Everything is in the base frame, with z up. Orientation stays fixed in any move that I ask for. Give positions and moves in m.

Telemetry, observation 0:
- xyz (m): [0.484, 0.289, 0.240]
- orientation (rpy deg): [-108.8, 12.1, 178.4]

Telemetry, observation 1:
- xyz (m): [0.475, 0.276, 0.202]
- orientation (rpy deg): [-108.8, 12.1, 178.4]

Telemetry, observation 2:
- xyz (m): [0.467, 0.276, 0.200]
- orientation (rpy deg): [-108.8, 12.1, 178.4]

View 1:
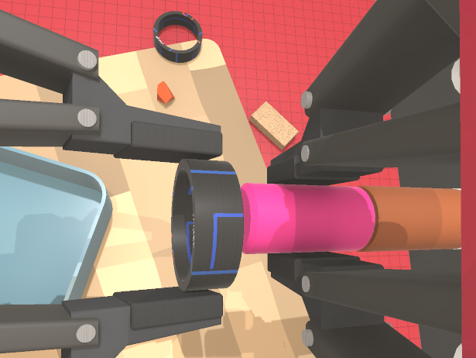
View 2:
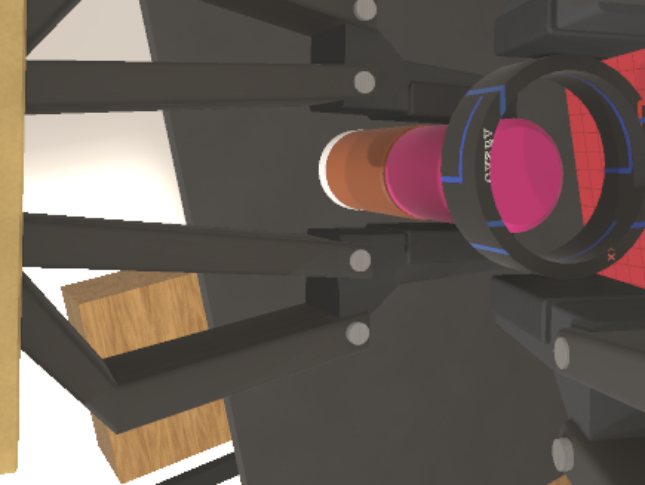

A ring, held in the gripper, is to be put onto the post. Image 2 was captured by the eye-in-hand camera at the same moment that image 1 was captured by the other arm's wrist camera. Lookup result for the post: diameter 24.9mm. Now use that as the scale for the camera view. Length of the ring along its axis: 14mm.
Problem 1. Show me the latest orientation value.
[-108.8, 12.1, 178.4]
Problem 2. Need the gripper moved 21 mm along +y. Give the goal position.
[0.467, 0.297, 0.200]
